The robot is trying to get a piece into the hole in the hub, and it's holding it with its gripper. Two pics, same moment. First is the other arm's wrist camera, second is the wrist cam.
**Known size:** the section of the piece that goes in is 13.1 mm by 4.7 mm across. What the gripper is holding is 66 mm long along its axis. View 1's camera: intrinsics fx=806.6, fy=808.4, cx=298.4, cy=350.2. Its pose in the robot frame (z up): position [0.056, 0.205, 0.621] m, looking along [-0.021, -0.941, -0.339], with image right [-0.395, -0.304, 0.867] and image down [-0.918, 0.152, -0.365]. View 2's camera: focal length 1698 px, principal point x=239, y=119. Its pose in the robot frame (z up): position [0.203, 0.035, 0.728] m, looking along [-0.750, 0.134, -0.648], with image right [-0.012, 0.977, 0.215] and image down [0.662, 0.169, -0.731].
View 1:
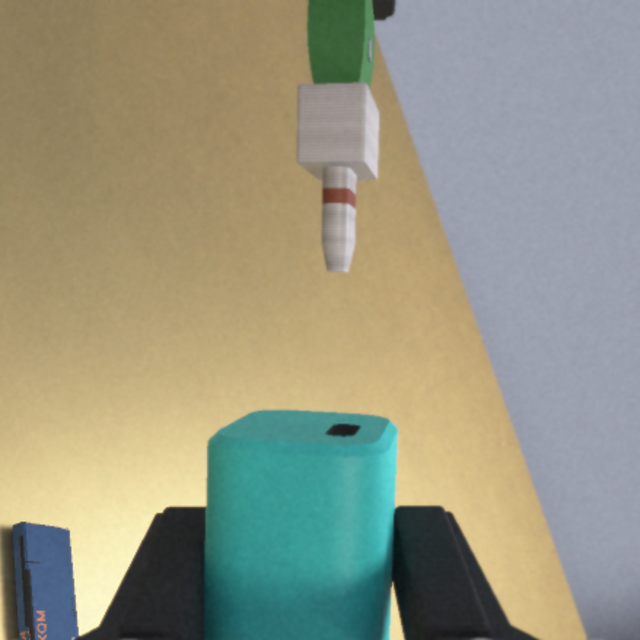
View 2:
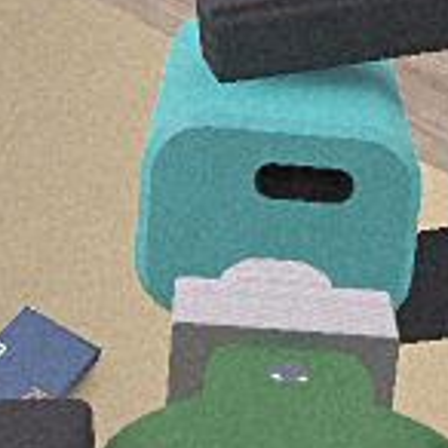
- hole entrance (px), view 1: x=343, y=429
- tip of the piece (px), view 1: x=337, y=271
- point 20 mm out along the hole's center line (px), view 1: x=347, y=312
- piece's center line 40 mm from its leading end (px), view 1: x=342, y=33
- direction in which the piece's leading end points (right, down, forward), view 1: [-0.02, 1.00, 0.09]
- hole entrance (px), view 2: x=304, y=183
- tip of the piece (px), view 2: x=275, y=271
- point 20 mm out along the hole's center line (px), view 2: x=306, y=235
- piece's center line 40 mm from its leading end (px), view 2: x=285, y=428
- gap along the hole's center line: 26.9 mm
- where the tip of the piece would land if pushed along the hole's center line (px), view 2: x=274, y=198
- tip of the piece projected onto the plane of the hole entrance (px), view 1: x=332, y=425
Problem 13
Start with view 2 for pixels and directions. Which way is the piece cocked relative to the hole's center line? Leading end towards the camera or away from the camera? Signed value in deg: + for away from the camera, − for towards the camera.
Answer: -1
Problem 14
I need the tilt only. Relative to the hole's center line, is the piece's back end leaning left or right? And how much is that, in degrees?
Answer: right, 1°
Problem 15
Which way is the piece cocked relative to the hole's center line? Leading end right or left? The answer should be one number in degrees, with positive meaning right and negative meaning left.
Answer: -1
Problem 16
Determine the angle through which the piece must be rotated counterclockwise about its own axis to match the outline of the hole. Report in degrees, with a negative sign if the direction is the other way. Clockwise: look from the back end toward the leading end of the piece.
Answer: 0
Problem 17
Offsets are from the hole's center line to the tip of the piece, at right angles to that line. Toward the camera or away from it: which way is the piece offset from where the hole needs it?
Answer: Away
